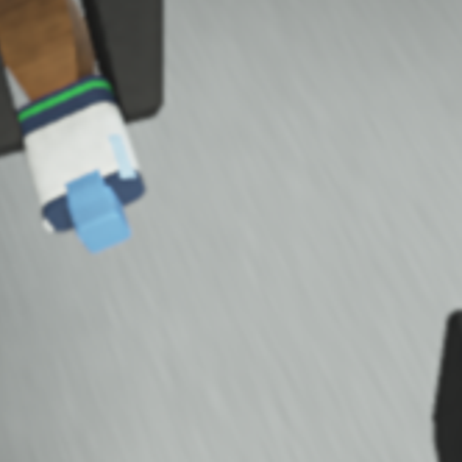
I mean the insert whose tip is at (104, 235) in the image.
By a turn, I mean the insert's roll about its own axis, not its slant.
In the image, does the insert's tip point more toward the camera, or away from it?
toward

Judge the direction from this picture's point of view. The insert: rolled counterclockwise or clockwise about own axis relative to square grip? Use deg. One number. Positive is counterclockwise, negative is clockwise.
17
